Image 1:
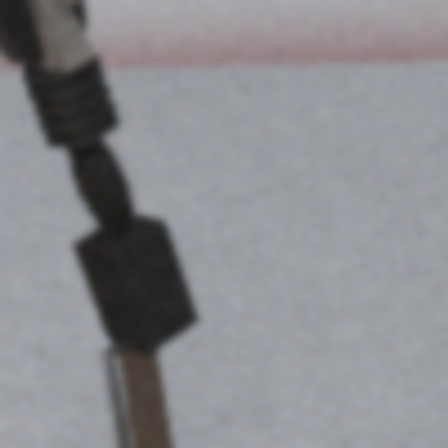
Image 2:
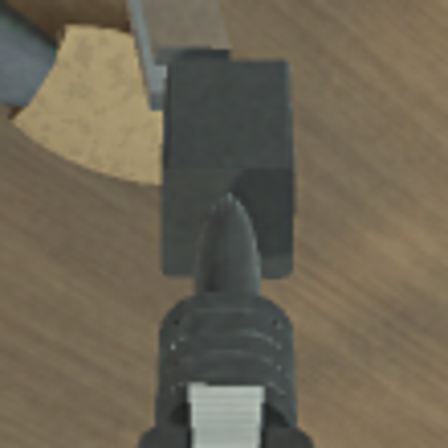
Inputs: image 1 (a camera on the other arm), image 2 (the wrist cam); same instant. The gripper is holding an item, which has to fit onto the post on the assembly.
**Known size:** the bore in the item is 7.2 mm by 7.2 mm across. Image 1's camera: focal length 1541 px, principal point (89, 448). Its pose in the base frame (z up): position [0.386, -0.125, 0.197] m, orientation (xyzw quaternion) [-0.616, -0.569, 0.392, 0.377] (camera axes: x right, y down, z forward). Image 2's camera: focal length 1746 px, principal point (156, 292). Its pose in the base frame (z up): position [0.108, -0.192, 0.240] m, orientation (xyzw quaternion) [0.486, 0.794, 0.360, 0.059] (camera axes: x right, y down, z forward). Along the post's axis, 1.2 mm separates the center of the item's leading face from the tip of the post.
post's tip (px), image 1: (126, 342)
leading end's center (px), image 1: (153, 332)
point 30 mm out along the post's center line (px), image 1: (94, 156)
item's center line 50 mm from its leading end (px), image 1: (45, 25)
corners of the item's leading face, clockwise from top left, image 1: (106, 343), (158, 308), (201, 321), (148, 358)
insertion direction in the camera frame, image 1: [0.17, 0.87, 0.46]
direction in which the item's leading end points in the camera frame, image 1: [0.32, 0.81, 0.50]
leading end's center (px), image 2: (228, 111)
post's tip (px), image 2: (189, 80)
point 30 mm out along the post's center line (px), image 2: (244, 295)
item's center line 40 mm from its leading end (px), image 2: (225, 407)
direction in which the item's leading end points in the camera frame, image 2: [0.04, -0.61, 0.79]
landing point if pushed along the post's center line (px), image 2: (226, 103)
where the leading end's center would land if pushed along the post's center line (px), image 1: (154, 339)
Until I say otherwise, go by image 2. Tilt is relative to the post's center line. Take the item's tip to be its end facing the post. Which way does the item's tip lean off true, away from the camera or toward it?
Away
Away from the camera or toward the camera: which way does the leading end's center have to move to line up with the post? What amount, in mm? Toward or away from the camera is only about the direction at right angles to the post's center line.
toward, 4 mm
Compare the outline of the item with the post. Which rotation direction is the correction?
Clockwise
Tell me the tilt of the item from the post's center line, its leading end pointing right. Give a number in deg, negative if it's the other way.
9
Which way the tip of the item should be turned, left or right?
It should be turned to the left.
